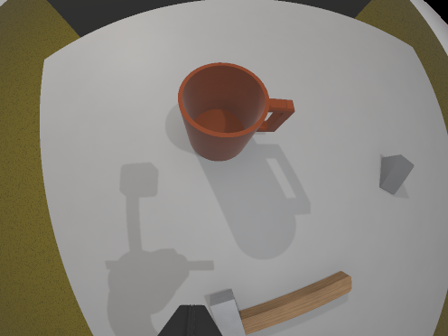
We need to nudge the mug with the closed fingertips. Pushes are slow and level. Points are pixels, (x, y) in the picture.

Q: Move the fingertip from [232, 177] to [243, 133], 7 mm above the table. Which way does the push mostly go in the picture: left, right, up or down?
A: up

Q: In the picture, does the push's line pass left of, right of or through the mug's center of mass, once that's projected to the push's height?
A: Right of it

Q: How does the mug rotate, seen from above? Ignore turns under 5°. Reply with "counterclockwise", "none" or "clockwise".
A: counterclockwise
